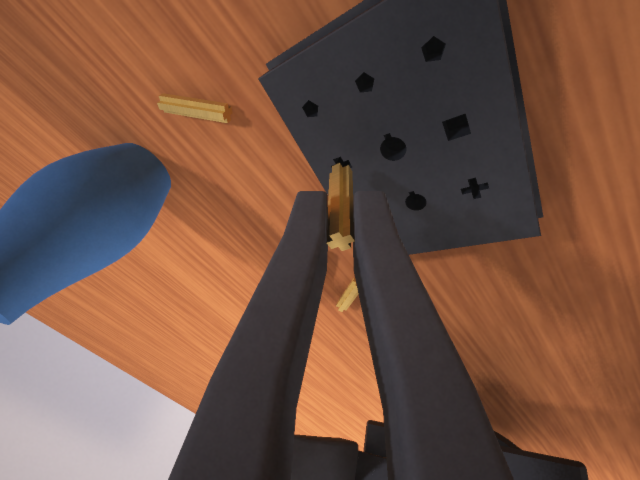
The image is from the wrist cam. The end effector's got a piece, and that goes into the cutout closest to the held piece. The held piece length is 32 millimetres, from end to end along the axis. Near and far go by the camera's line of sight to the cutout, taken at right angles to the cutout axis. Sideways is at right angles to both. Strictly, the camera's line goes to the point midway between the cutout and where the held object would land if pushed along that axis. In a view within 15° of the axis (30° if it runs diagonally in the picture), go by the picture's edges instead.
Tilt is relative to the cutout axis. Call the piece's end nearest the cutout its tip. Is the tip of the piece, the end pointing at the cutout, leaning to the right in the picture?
No
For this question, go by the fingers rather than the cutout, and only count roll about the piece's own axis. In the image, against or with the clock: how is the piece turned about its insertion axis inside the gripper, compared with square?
against the clock
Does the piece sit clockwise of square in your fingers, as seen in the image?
No
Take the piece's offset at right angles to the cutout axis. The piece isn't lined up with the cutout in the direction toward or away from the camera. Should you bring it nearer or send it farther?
Farther
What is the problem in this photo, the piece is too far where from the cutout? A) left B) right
B
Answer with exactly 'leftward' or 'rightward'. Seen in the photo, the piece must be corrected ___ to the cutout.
leftward
